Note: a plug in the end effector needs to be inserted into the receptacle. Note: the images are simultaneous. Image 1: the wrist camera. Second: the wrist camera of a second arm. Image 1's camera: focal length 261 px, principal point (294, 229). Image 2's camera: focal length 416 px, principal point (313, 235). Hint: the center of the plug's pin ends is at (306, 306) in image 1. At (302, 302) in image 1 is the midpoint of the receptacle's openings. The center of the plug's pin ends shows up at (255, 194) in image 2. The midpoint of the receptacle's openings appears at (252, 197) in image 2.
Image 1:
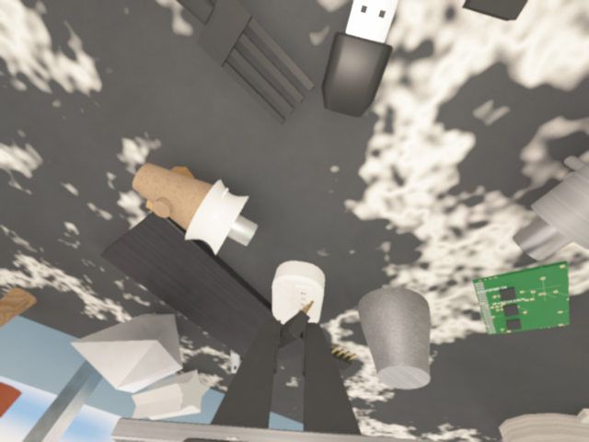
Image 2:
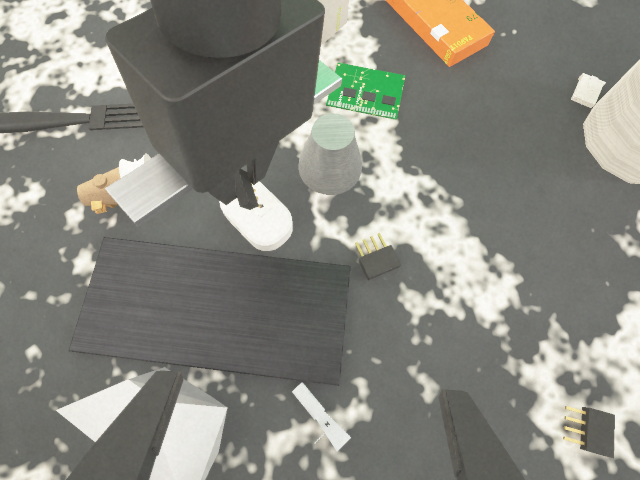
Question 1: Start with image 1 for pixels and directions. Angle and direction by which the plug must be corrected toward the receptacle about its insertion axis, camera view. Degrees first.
26° counterclockwise

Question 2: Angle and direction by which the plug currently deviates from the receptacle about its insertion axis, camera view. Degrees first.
26° clockwise

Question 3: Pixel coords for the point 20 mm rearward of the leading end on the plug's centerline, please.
(287, 334)

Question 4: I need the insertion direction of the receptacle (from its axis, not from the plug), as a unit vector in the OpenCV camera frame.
[0.16, -0.61, 0.78]

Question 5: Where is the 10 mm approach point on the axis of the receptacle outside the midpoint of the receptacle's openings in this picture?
(300, 317)

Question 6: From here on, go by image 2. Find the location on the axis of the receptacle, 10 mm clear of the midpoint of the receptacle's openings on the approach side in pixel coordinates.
(250, 190)

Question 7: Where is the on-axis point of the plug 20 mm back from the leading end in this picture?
(241, 188)

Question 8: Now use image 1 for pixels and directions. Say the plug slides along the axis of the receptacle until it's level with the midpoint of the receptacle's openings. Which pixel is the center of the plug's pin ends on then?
(306, 303)

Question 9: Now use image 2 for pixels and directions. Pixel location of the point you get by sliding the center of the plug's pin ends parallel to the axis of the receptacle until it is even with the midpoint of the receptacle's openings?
(256, 195)

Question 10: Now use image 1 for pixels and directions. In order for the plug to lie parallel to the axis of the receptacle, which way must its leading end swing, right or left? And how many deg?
left, 21 deg

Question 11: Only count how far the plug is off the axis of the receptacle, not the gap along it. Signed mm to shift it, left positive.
2 mm

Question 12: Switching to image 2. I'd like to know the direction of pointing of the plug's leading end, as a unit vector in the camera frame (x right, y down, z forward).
[0.26, 0.09, 0.96]

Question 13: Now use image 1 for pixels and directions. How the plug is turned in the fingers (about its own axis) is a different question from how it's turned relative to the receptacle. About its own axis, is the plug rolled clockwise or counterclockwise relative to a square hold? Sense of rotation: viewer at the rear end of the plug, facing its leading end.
clockwise

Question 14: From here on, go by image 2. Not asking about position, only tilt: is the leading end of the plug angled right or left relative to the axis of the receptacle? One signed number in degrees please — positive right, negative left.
19

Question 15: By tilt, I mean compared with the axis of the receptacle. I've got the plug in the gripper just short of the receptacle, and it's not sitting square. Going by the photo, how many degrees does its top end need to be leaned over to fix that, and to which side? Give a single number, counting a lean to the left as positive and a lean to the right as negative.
-19°
